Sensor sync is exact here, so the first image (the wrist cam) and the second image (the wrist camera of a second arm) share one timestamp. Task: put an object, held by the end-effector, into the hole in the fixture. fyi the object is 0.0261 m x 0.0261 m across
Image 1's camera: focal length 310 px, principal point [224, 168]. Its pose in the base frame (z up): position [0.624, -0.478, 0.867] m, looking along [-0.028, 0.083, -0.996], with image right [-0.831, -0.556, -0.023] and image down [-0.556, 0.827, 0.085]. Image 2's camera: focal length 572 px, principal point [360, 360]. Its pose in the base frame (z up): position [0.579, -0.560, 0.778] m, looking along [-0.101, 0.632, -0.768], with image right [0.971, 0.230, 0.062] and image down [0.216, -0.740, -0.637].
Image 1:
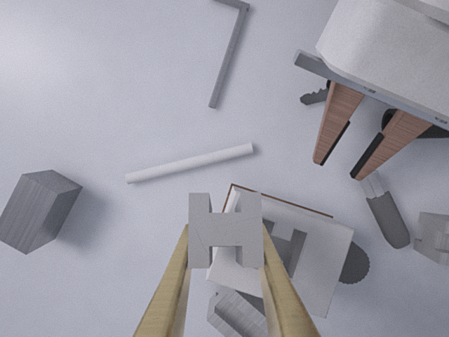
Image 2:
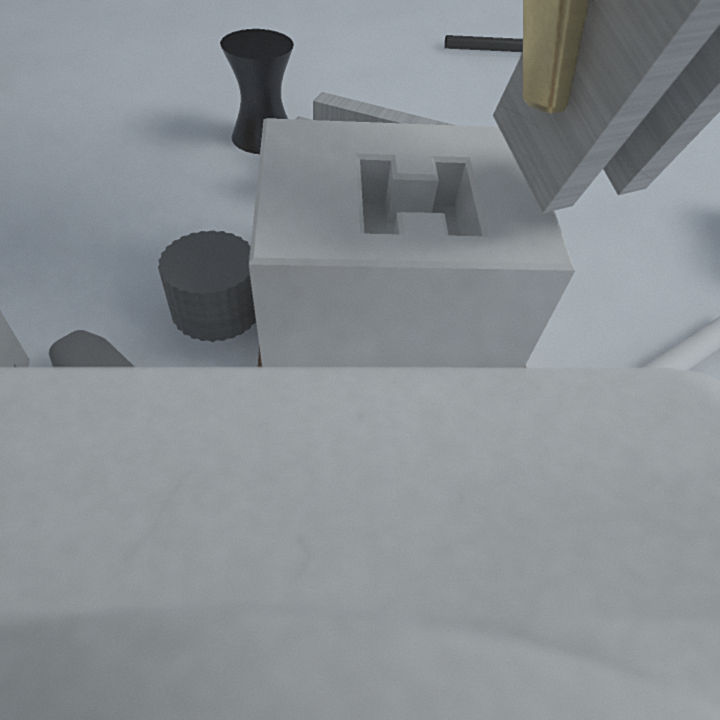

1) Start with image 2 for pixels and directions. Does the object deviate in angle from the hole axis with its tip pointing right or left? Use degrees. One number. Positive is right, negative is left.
-9
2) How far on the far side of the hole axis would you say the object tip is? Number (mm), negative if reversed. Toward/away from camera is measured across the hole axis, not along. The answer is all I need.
+9.7
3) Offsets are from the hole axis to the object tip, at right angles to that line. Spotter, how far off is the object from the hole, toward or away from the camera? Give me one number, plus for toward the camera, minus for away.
-9.7 mm
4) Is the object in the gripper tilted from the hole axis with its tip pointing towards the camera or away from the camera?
away
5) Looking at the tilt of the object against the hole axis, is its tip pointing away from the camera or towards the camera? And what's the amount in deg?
away, 12°
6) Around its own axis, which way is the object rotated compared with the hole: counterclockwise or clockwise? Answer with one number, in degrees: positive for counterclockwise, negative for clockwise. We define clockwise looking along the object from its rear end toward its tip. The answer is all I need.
+19
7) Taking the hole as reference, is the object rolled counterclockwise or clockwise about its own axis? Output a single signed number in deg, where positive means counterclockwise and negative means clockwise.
+19
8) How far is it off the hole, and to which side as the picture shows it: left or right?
29.5 mm to the right
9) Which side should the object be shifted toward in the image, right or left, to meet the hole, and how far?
Left, 29.5 mm
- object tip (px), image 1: [223, 234]
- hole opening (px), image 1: [277, 248]
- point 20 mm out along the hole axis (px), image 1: [284, 260]
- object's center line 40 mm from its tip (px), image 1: [225, 230]
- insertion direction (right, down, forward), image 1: [0.00, -0.01, 1.00]
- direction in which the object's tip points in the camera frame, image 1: [-0.01, 0.25, 0.97]
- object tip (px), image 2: [568, 151]
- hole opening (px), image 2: [418, 192]
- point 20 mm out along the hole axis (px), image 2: [433, 113]
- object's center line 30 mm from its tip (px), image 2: [653, 30]
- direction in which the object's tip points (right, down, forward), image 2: [-0.14, 0.35, 0.93]
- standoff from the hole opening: 12.8 mm
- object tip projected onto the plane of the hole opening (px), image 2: [549, 199]
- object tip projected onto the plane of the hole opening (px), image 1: [223, 229]
